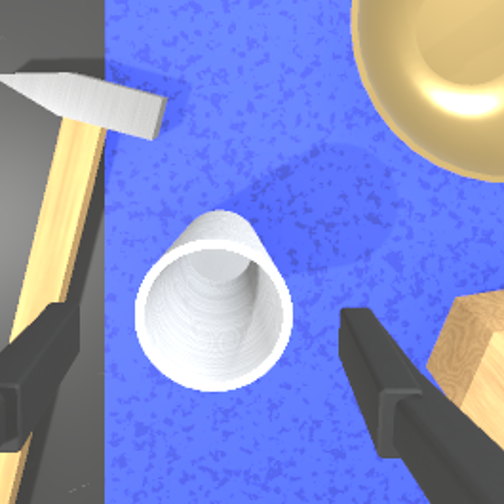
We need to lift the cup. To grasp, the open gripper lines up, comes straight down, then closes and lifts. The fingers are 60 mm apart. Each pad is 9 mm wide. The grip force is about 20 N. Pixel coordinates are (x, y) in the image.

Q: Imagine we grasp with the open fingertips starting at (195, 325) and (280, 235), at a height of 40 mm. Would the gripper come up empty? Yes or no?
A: Yes
